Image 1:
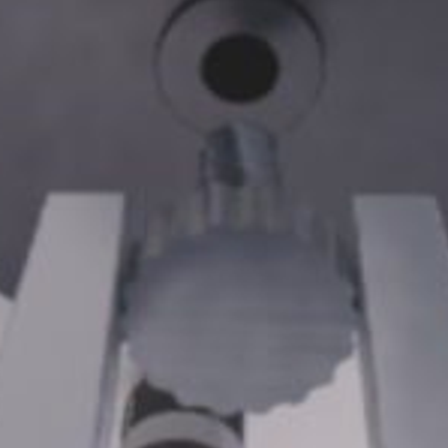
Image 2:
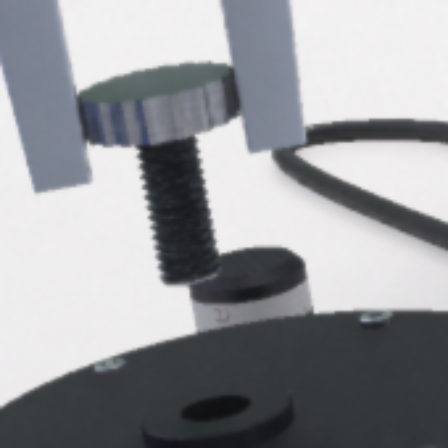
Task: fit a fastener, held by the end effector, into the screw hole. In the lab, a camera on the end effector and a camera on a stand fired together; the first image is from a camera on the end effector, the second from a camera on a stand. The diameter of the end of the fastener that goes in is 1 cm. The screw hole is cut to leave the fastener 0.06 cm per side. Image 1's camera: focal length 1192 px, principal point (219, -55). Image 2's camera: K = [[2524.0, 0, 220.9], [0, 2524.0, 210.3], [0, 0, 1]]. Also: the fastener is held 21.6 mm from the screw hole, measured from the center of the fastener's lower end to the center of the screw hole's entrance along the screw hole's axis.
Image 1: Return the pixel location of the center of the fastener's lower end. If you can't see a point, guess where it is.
(239, 152)
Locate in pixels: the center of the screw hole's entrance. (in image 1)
(240, 69)
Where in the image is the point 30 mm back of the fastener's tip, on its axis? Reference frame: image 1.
(239, 317)
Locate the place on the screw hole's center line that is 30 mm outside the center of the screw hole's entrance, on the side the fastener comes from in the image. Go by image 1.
(239, 193)
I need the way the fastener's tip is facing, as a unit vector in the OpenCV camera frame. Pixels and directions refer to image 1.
[0.02, -0.39, 0.92]
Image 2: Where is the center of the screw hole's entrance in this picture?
(215, 408)
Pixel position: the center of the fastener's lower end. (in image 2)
(191, 276)
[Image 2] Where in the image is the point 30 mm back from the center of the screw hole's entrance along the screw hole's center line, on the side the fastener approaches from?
(181, 224)
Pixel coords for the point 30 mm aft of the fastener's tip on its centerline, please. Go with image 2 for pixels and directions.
(155, 87)
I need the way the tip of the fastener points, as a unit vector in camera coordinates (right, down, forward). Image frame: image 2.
[0.17, 0.95, 0.25]
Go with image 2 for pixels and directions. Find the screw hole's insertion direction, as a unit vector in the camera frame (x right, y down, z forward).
[0.17, 0.95, 0.24]
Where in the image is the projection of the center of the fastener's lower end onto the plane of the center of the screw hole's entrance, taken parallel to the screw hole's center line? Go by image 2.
(216, 408)
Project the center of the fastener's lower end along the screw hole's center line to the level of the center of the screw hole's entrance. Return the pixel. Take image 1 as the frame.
(239, 67)
